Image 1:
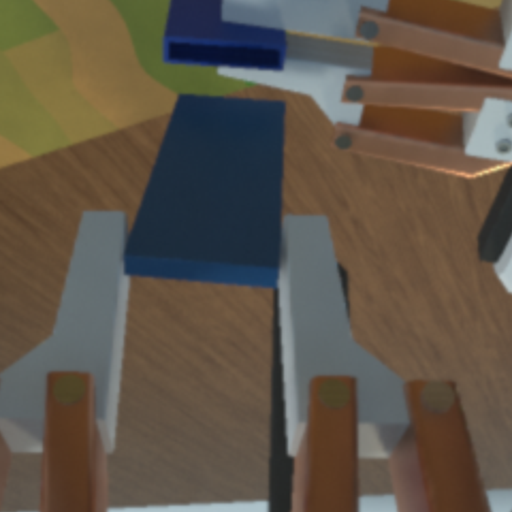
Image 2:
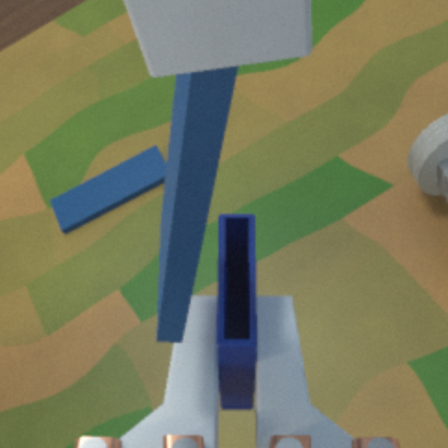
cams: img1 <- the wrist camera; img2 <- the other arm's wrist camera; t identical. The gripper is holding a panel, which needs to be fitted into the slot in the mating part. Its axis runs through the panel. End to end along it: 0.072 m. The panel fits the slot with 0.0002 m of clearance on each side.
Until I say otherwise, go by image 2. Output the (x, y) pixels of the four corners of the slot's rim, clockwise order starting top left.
[224, 217], [248, 217], [250, 339], [223, 339]
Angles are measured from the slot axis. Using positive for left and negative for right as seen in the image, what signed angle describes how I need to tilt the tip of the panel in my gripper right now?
-10°
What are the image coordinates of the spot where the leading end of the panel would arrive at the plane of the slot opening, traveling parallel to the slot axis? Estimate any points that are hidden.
[172, 288]
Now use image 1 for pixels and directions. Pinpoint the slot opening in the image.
[224, 54]
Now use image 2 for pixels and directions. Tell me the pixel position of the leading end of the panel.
[170, 279]
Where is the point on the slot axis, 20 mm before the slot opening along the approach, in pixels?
[236, 206]
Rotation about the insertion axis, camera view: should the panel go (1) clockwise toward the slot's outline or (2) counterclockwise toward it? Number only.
1
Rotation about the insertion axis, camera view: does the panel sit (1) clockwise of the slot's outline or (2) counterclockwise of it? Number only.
2
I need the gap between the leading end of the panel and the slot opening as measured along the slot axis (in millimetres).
3.1
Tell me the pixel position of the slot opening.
[236, 275]
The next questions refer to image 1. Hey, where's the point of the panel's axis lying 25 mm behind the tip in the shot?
[223, 149]
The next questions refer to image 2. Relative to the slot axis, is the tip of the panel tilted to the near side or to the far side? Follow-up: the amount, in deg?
2° to the near side
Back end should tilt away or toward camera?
toward
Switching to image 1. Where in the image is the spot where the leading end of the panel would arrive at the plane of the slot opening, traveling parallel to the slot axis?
[232, 98]
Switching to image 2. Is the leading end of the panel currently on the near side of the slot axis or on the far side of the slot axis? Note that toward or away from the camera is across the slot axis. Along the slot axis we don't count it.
near side
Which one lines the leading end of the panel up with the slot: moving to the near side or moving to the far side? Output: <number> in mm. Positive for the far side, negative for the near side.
+1.6
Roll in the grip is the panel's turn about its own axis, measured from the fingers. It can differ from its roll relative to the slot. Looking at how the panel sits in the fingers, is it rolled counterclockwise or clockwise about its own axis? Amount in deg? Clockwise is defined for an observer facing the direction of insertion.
1° clockwise
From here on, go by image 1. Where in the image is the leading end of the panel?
[231, 105]
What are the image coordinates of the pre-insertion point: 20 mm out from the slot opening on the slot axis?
[220, 100]
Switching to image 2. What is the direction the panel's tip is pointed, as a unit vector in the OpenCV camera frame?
[-0.18, 0.49, 0.85]
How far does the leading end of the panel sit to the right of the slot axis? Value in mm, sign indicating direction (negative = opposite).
-12.2
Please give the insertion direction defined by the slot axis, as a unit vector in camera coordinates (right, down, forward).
[0.00, 0.45, 0.90]
